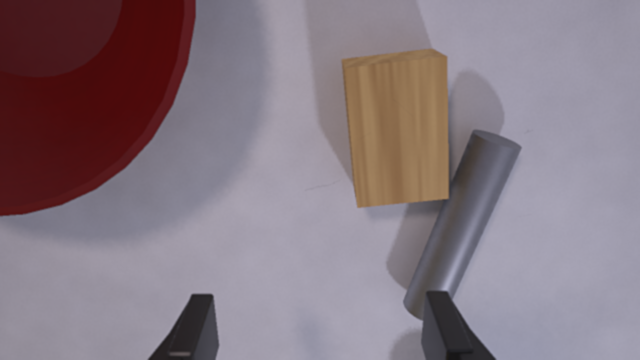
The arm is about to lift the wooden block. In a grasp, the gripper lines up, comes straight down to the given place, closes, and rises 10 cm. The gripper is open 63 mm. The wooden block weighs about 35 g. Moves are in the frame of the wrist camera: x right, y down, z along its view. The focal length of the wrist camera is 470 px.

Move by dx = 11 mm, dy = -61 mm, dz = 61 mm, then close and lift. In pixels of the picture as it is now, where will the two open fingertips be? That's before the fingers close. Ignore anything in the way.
[271, 139] and [416, 137]

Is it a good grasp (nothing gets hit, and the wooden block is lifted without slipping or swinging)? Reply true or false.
false
